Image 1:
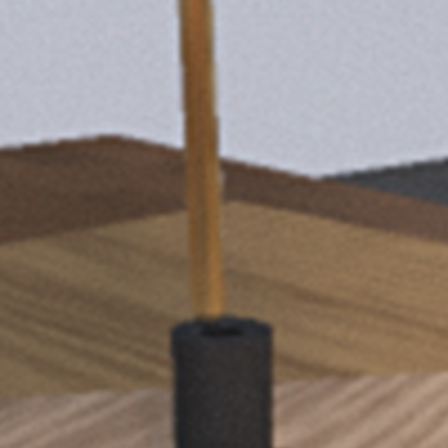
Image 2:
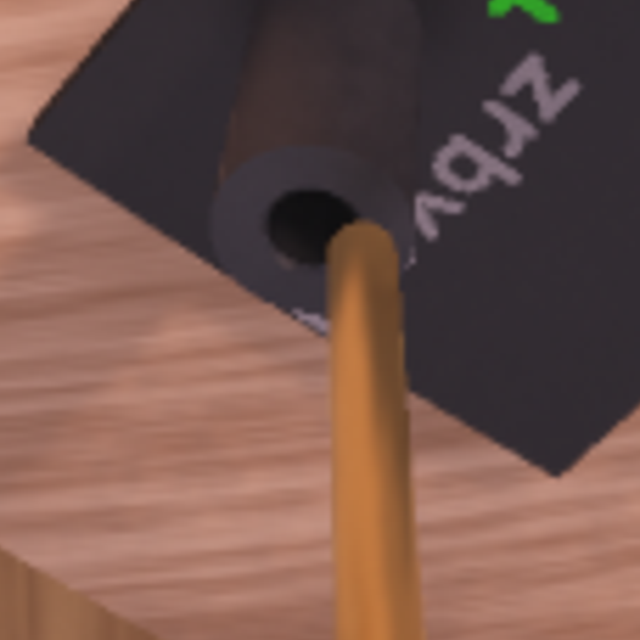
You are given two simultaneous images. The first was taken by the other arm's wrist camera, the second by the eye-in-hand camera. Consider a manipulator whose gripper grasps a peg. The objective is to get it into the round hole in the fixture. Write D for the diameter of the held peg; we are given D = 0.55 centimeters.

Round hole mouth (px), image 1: (221, 330)
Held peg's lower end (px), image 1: (209, 321)
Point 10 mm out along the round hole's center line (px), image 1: (220, 271)
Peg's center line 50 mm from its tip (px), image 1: (195, 10)
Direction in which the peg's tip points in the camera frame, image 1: [0.06, 0.95, 0.32]
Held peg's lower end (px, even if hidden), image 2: (361, 237)
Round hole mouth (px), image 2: (312, 231)
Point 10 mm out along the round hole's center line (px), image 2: (303, 304)
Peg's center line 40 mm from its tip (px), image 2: (376, 574)
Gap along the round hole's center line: 3 mm
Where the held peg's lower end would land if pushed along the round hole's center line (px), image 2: (363, 219)
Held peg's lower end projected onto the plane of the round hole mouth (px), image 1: (209, 337)
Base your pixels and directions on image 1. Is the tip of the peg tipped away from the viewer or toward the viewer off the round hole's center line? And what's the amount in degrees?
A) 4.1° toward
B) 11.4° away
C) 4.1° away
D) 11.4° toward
C
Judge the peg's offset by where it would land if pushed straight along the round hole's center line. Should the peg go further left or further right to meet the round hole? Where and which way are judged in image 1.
right
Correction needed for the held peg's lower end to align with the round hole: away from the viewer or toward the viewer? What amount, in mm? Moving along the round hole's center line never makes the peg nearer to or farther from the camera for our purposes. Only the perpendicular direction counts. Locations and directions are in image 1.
Away, 4 mm
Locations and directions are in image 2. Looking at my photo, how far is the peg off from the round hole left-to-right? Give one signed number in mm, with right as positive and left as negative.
+4 mm
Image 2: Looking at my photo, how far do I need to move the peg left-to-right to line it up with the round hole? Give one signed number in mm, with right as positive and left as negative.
-4 mm
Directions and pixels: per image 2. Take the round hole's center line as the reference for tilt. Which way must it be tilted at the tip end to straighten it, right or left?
right
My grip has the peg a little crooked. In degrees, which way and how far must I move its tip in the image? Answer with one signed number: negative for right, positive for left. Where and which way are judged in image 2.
-3.6°
